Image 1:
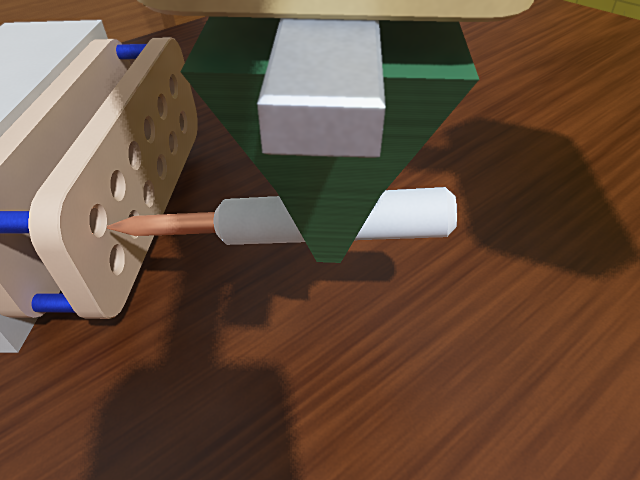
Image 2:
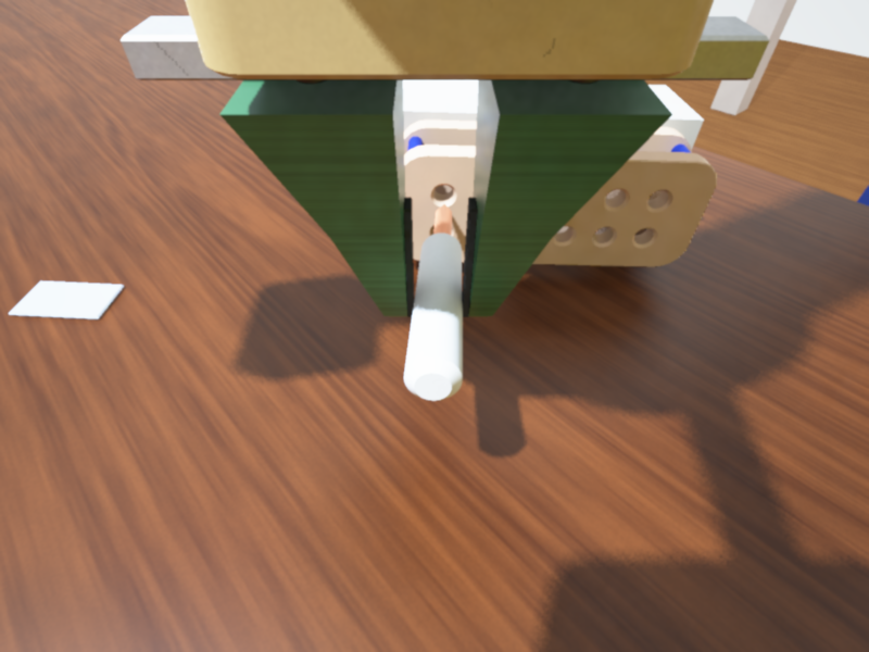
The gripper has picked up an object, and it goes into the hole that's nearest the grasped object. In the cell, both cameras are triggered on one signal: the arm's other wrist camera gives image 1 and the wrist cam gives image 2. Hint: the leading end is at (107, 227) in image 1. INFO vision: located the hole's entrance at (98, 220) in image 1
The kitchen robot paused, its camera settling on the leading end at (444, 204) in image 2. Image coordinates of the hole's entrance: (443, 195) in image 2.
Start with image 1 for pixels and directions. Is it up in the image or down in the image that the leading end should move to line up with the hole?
up
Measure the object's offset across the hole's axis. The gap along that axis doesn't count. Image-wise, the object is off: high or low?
Low
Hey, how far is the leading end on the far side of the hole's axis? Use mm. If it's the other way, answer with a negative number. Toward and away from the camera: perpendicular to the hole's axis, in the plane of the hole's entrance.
2.0
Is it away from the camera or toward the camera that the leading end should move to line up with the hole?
toward
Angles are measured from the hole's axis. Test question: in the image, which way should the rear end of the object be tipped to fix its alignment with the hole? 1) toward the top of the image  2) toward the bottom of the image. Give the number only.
2
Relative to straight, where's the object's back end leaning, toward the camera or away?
It's leaning toward the camera.
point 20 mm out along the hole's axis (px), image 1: (177, 220)
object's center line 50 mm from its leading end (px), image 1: (300, 218)
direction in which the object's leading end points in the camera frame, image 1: [-0.98, 0.04, 0.19]
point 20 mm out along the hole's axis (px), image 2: (445, 228)
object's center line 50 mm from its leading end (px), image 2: (439, 286)
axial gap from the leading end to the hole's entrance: 1.3 mm
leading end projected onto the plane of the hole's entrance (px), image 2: (444, 202)
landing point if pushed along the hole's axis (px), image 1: (102, 227)
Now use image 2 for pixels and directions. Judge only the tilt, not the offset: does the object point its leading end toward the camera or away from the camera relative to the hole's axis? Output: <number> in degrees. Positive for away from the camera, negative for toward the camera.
7
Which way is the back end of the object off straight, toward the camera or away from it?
Toward the camera, by 7°.
